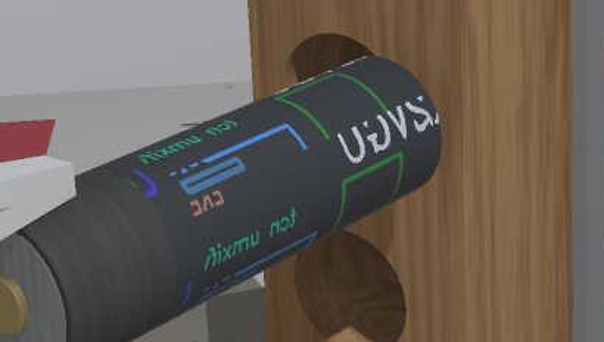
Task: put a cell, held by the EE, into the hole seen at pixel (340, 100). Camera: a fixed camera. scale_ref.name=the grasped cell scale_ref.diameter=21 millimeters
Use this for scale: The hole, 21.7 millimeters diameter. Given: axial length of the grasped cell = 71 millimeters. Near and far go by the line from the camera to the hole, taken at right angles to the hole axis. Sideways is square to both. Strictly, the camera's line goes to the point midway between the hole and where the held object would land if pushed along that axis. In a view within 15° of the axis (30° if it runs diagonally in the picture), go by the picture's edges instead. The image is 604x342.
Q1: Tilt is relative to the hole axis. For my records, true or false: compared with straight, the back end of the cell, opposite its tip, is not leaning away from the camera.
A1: False
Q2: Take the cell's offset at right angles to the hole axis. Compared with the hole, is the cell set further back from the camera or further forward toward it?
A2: Further forward
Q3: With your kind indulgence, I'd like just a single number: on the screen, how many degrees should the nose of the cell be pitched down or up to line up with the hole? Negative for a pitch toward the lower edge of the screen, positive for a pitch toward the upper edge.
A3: +3.8°
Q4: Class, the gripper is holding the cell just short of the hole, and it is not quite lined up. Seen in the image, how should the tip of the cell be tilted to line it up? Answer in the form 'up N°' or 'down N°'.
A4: up 3.8°
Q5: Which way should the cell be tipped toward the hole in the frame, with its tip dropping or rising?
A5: rising
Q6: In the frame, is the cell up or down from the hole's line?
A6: It's down from the line in the frame.
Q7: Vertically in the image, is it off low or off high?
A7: Low
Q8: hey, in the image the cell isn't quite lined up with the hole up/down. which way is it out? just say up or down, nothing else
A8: down
